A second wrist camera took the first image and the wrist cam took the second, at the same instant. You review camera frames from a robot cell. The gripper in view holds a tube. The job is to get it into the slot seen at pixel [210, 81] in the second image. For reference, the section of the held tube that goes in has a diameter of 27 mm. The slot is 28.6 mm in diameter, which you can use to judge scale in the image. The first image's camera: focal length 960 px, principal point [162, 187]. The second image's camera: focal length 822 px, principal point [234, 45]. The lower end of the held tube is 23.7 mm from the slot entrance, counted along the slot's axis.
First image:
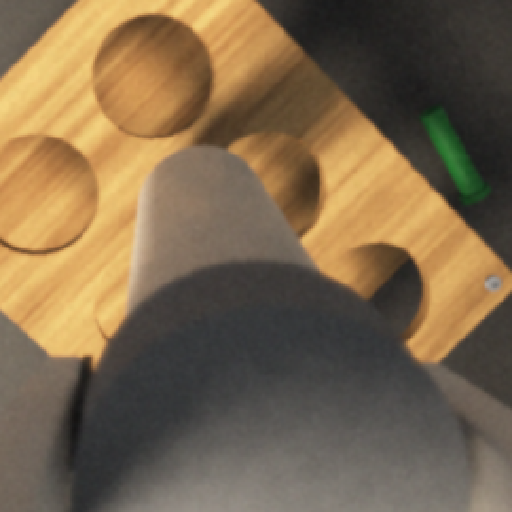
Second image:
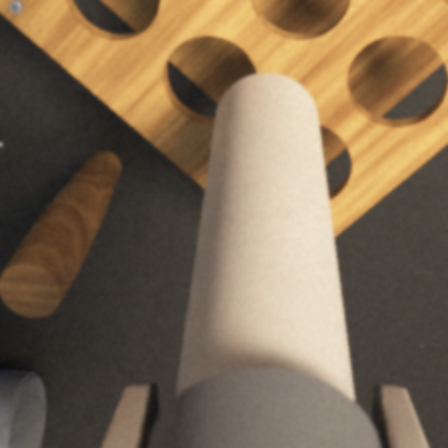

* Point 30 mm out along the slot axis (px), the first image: [298, 217]
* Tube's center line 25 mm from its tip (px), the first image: [208, 233]
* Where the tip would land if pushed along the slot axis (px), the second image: [275, 84]
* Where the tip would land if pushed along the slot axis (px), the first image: [187, 189]
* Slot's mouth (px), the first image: [268, 191]
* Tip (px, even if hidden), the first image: [202, 208]
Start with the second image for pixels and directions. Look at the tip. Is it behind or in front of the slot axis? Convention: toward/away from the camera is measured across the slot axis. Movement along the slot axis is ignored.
In front
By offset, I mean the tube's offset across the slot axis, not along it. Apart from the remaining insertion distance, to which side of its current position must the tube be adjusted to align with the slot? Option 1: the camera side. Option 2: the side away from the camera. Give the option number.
2
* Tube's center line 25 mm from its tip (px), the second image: [266, 163]
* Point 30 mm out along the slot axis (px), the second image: [191, 124]
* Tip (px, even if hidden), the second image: [266, 118]
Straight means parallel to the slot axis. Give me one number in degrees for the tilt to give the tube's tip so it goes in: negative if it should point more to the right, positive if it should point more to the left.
-6°
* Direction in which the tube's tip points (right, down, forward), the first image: [0.00, -0.16, 0.99]
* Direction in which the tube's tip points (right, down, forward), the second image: [0.04, -0.34, 0.94]
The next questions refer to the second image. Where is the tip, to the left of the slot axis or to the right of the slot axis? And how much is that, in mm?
Right, 18 mm
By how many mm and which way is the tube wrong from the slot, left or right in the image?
18 mm right
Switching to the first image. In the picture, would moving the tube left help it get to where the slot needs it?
No
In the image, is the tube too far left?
Yes
